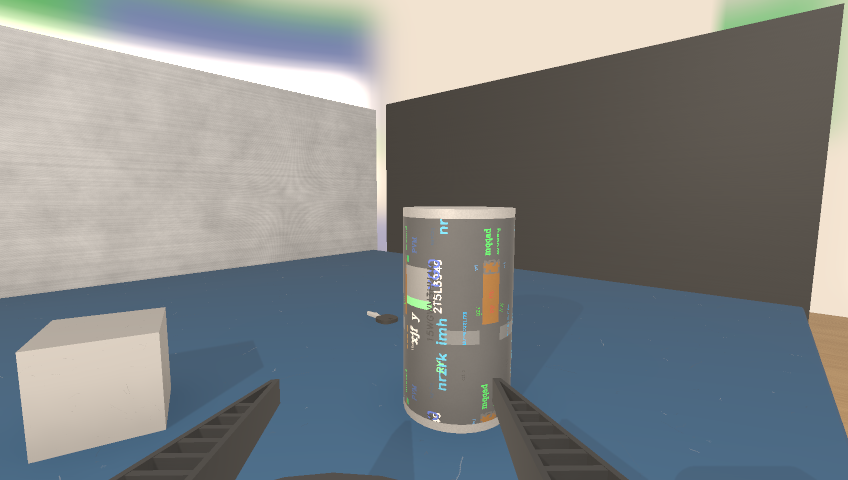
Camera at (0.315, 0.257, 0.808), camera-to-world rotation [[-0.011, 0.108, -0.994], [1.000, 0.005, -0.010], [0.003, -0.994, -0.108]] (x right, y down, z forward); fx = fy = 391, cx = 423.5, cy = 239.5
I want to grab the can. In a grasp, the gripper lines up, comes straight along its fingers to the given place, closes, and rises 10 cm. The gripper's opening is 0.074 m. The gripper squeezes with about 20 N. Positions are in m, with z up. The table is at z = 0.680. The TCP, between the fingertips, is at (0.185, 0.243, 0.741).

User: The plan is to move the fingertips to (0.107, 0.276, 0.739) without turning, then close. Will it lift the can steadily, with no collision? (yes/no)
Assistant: no
